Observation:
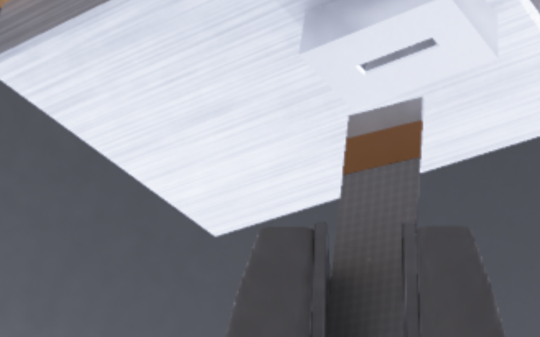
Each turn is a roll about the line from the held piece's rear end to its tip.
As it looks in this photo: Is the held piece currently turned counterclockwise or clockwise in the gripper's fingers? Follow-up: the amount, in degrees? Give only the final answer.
27.0 degrees counterclockwise
